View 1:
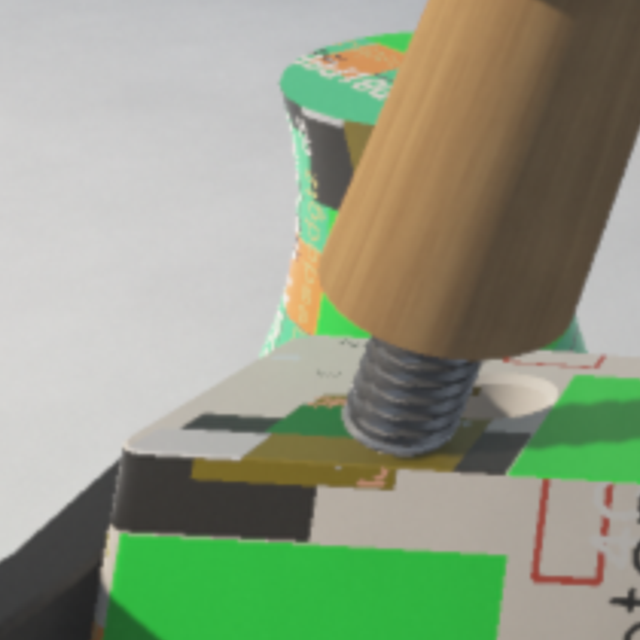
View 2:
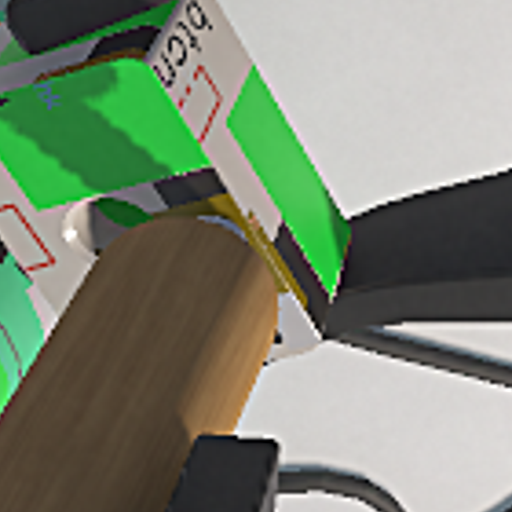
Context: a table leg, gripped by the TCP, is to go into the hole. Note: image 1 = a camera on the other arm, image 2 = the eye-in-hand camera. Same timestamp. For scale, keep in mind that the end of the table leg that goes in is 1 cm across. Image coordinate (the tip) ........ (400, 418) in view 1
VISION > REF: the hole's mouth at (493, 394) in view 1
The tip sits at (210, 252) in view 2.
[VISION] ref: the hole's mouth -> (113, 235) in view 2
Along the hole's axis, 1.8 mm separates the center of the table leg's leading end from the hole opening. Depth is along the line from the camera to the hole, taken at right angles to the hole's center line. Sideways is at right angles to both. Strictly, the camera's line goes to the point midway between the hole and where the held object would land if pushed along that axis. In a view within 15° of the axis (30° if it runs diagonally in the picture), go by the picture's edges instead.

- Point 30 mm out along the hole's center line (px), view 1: (531, 93)
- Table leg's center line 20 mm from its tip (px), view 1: (478, 217)
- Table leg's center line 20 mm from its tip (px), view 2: (163, 341)
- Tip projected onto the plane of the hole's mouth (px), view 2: (215, 241)
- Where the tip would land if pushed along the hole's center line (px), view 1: (397, 439)
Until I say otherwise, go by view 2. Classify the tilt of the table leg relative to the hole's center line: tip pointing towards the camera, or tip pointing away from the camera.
Away
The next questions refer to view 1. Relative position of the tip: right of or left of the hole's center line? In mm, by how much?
8 mm left
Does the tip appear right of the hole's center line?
No
